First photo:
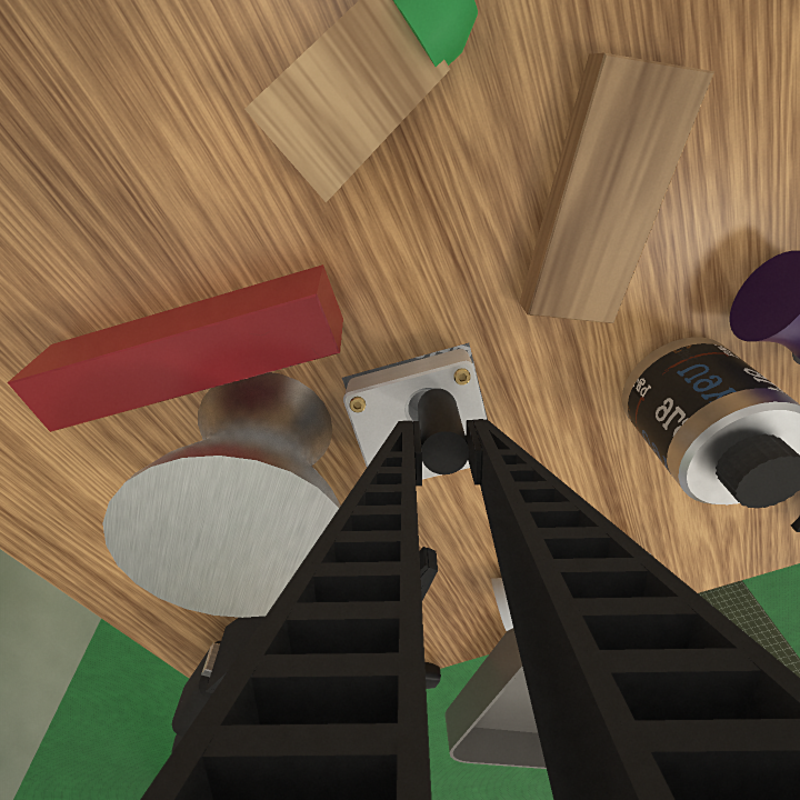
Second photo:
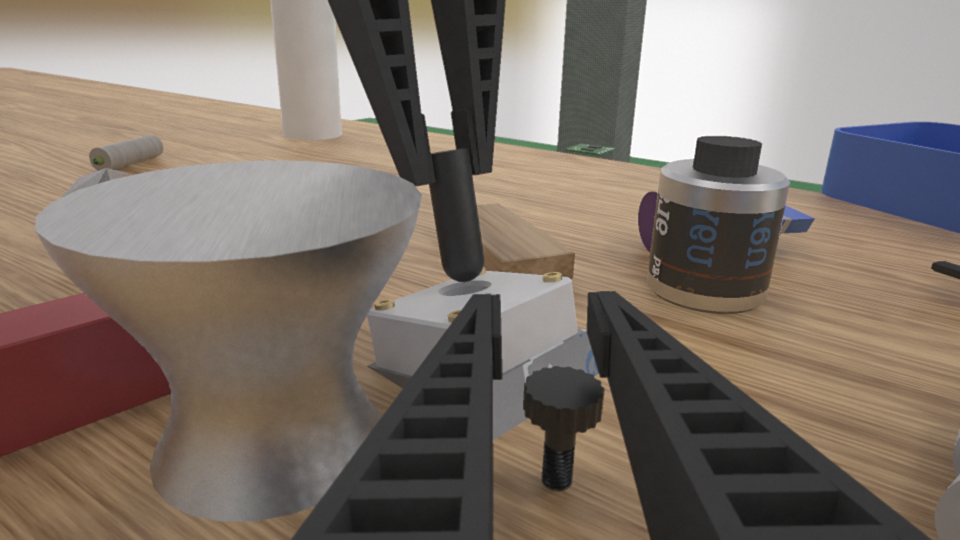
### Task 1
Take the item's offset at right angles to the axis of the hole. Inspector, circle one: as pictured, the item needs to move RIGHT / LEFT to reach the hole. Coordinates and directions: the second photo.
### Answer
Left
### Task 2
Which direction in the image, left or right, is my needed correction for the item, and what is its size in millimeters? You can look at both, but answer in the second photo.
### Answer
Left, 1 mm
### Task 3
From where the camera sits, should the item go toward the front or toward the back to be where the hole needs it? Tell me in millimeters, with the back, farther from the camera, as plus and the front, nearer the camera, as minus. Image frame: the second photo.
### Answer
-5 mm
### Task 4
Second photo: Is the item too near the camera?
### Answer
No
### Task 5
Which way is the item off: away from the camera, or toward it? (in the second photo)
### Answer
away
